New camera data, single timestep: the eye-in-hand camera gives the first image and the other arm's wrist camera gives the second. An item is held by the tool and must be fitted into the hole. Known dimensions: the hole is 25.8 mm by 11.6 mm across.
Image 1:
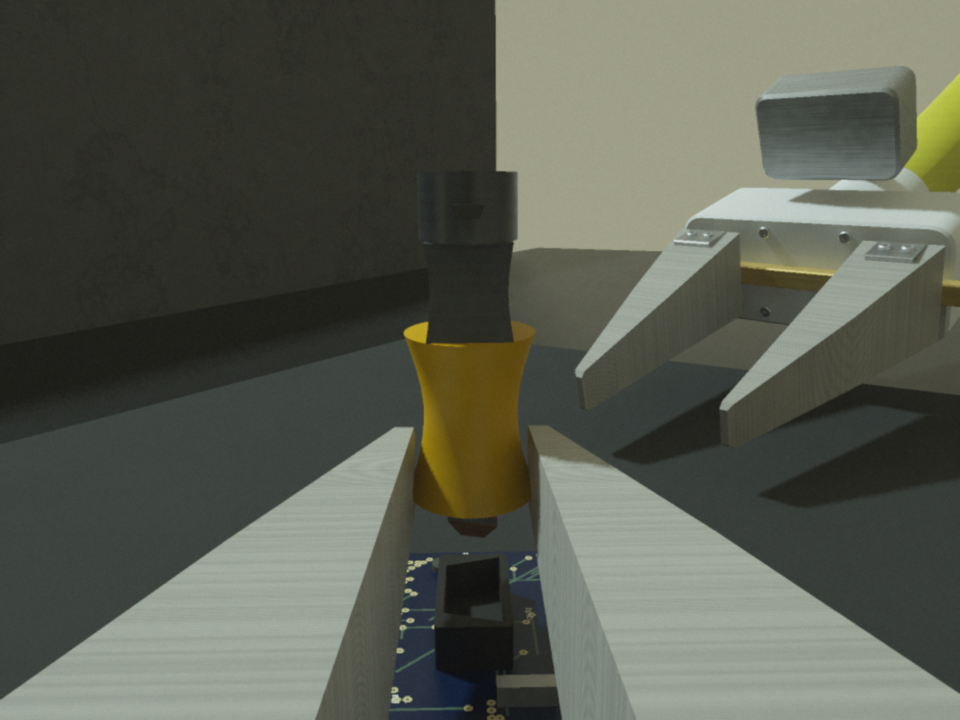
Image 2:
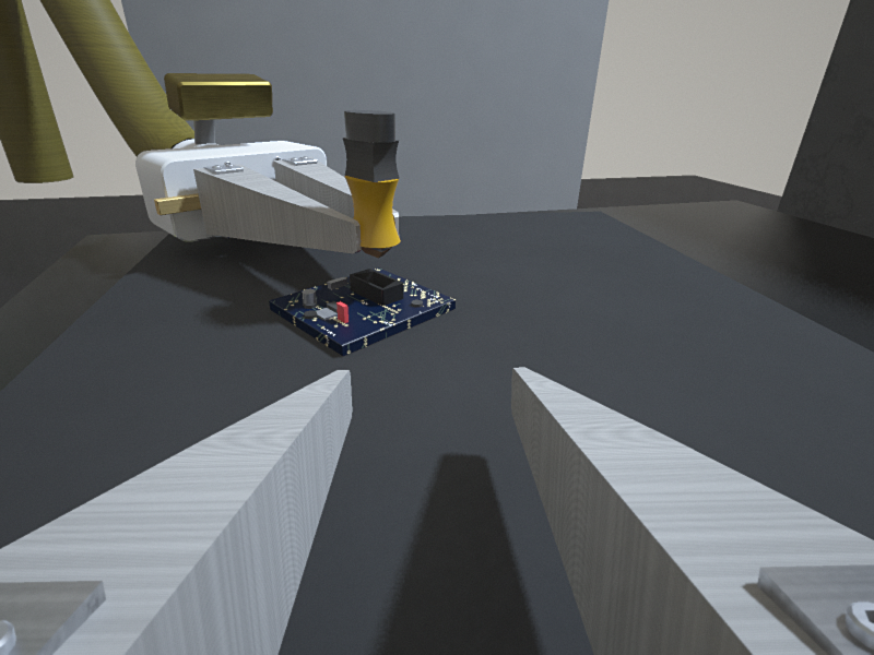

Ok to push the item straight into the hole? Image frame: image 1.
Yes. It's lined up and straight, so guide it straight in.
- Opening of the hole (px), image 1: (473, 587)
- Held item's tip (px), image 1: (472, 525)
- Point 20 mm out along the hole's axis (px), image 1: (471, 494)
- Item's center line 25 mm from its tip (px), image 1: (470, 405)
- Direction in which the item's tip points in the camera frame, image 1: [0.01, 0.98, 0.22]
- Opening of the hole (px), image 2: (375, 278)
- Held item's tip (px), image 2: (375, 254)
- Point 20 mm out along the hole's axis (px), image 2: (374, 242)
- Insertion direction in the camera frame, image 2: [-0.02, 0.89, 0.46]
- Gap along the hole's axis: 13.4 mm
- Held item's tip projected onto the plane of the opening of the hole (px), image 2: (375, 278)
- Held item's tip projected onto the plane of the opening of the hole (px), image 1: (473, 587)
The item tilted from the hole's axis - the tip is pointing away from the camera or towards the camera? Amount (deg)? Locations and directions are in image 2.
0°
